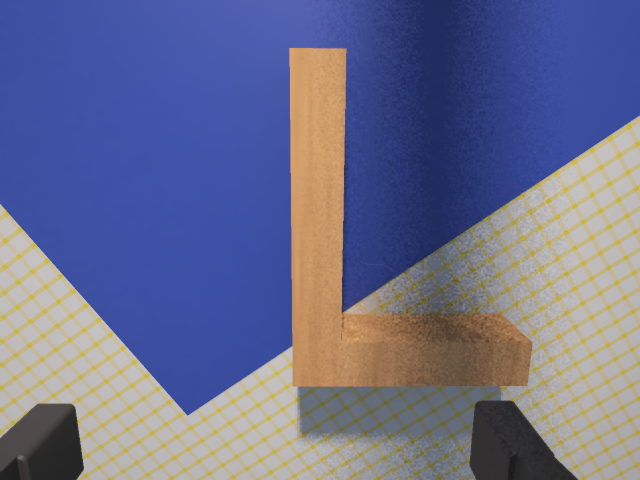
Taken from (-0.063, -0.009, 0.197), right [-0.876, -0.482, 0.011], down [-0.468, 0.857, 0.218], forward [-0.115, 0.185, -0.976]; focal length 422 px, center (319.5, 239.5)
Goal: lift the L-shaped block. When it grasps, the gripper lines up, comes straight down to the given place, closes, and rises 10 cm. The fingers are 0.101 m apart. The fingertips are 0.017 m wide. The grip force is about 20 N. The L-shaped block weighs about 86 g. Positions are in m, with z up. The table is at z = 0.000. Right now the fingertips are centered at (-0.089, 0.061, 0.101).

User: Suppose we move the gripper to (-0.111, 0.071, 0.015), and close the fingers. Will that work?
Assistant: No.

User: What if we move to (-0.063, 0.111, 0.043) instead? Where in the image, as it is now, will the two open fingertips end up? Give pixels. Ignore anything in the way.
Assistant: (51, 410) and (299, 408)

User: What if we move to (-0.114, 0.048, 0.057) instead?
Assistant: (223, 357) and (502, 356)

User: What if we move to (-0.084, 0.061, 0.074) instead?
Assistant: (110, 374) and (427, 372)
